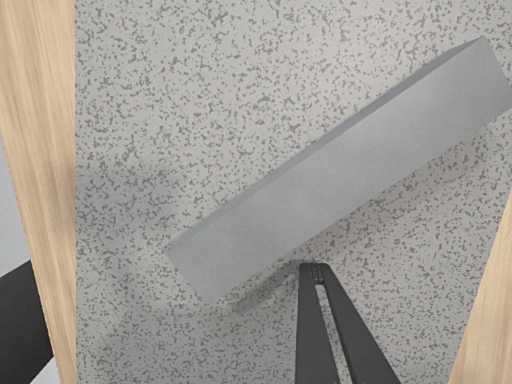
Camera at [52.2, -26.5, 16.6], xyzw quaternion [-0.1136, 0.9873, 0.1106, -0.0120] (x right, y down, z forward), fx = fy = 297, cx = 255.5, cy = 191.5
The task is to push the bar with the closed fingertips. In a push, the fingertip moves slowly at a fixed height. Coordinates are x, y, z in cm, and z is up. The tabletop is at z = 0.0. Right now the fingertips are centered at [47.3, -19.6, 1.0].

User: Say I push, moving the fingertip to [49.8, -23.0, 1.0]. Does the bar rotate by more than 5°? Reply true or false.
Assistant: true
